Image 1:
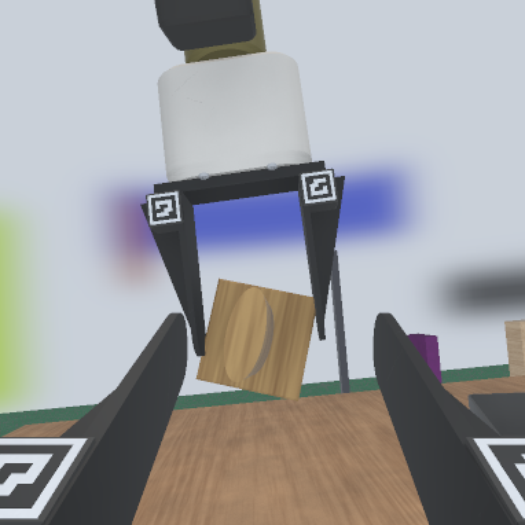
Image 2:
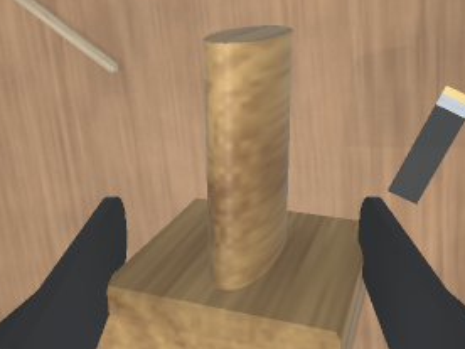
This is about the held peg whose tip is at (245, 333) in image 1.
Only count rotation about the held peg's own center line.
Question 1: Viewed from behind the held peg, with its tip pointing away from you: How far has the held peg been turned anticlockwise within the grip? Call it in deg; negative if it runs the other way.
19
